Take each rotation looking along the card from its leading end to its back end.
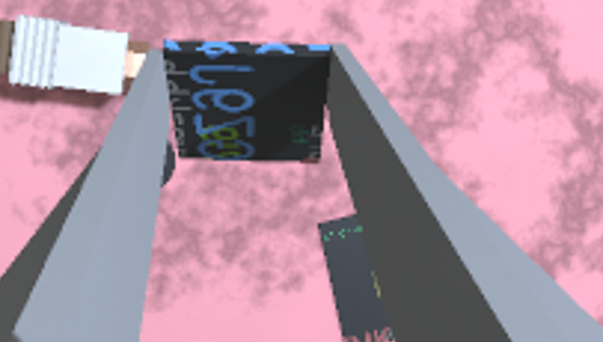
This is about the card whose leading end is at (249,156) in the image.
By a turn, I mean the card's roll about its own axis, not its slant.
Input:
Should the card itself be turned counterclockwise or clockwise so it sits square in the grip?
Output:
clockwise
